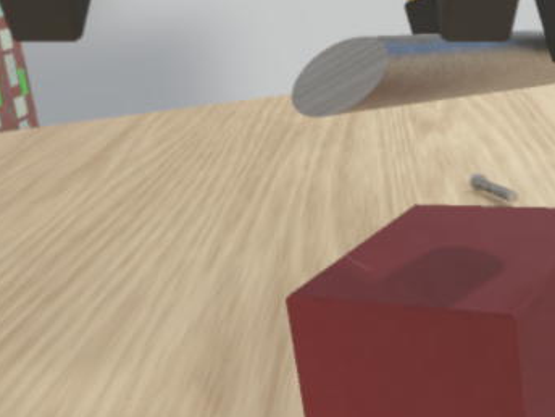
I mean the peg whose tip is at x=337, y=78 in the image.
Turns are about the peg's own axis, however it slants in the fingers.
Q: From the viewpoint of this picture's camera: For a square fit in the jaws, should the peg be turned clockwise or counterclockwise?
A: Clockwise

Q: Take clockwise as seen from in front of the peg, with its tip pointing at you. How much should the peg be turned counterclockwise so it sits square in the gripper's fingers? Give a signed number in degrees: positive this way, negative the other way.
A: -9.0

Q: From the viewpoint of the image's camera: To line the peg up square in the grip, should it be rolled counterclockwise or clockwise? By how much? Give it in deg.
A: 9.0° clockwise
